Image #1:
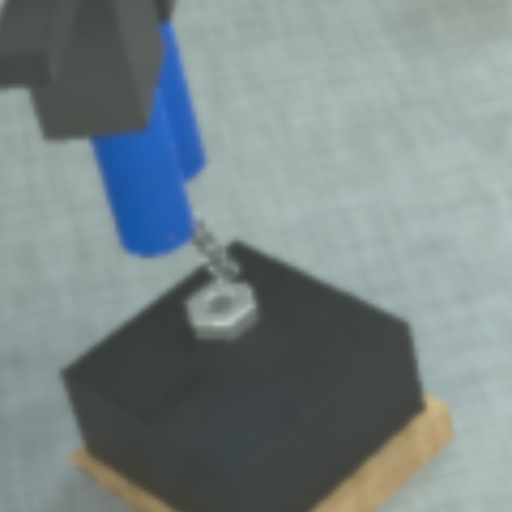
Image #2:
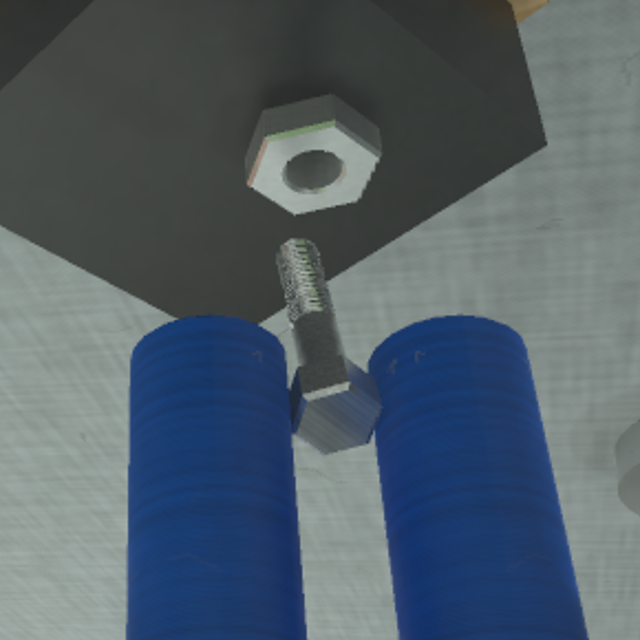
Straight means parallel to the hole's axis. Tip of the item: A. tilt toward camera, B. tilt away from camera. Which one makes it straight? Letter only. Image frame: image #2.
A
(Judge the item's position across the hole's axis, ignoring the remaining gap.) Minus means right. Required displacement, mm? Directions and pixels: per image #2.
-2.2 mm
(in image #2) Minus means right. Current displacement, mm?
2.2 mm
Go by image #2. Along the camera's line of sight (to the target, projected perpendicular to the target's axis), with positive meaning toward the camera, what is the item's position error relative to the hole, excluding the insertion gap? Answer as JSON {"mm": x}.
{"mm": -3.0}
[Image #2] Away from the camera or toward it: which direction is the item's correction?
Toward the camera.
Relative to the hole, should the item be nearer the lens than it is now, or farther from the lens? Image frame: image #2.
Nearer
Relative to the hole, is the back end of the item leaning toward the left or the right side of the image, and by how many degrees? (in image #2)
Toward the right side, 4 degrees
